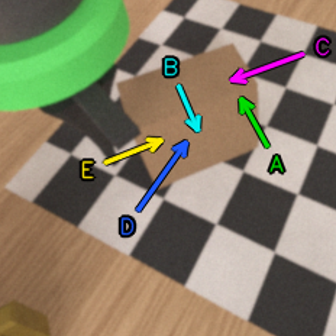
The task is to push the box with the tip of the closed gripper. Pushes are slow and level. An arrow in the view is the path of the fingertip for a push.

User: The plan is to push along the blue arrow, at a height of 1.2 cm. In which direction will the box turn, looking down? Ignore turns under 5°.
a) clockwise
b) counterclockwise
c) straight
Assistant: a
